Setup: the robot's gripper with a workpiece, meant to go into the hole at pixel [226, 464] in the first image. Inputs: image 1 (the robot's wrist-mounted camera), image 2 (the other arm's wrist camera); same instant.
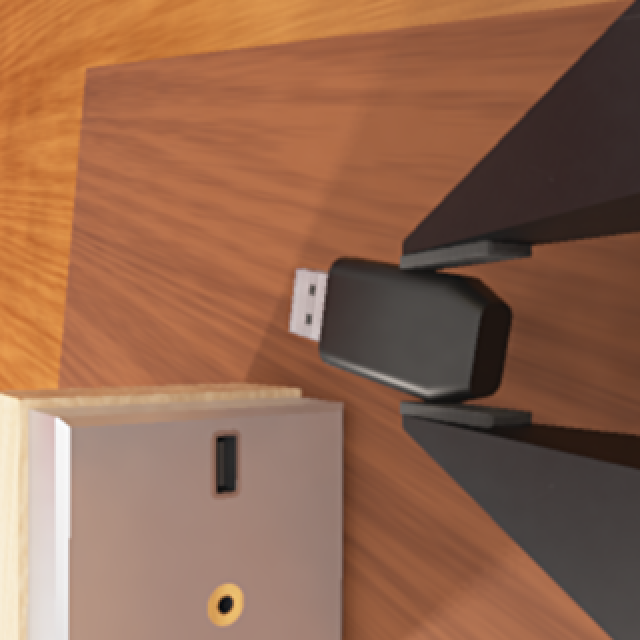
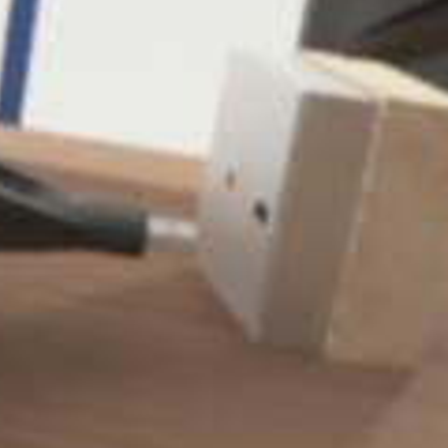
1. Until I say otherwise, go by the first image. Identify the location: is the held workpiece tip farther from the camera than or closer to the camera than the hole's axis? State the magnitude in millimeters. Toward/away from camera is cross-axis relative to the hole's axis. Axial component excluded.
4.7 mm closer

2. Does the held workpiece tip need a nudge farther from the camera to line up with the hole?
yes

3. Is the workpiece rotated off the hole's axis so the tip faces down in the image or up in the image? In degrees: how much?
11° up

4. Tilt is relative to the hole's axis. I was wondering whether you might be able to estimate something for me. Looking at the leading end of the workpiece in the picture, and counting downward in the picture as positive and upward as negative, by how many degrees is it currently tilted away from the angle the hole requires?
-11°

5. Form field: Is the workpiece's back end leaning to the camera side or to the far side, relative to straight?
The back end leans 3° to the far side.

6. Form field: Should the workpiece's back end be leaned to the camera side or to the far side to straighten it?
The back end should be leaned 3° to the camera side.
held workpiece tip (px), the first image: x=302, y=300
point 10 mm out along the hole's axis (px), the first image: x=249, y=471
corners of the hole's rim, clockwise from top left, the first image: x=215, y=436, x=236, y=434, x=236, y=491, x=215, y=494
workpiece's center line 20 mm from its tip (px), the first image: x=374, y=319
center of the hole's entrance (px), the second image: x=262, y=212
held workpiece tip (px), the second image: x=194, y=239
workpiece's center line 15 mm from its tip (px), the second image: x=133, y=231
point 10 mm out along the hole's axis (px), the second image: x=228, y=208
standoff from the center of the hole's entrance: 29.1 mm
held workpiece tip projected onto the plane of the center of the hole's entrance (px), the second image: x=305, y=251
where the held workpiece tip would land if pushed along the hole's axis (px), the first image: x=225, y=306
